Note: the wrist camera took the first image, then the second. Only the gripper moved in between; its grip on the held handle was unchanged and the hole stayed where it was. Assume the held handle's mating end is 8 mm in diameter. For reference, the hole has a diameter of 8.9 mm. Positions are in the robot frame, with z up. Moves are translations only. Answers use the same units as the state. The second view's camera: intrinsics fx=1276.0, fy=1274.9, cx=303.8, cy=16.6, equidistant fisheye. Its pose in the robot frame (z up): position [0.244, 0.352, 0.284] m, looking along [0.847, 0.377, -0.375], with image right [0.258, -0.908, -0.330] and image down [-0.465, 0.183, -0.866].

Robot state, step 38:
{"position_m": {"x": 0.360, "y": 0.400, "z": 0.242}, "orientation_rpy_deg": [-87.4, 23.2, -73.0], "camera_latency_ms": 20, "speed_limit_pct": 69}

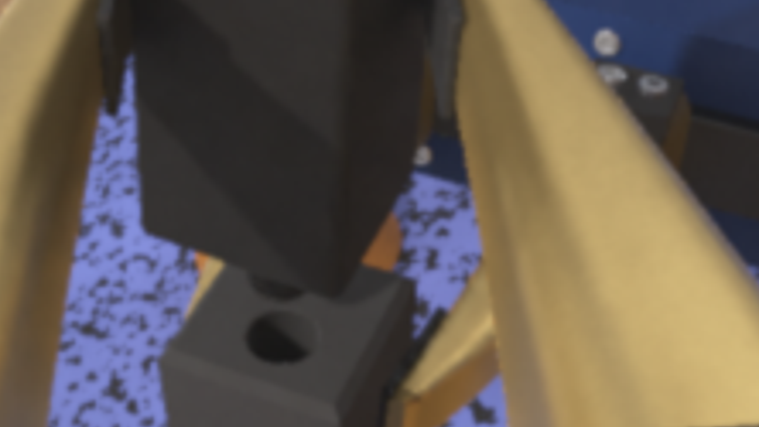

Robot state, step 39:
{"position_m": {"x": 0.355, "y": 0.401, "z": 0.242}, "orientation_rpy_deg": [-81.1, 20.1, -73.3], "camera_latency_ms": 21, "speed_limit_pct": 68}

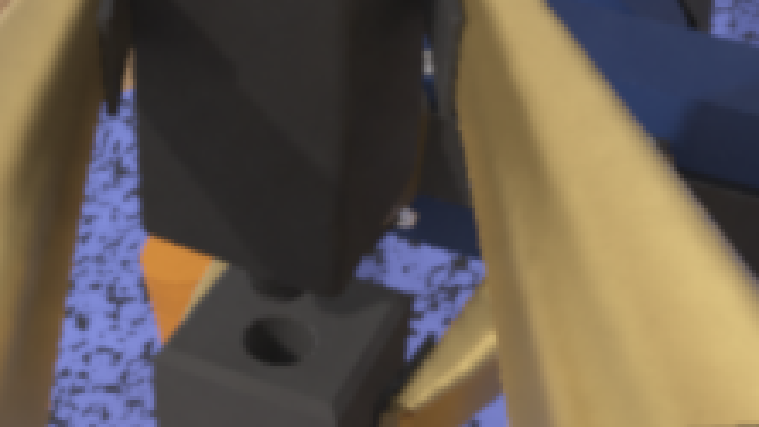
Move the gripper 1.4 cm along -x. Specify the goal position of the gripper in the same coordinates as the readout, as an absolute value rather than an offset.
{"x": 0.341, "y": 0.401, "z": 0.242}
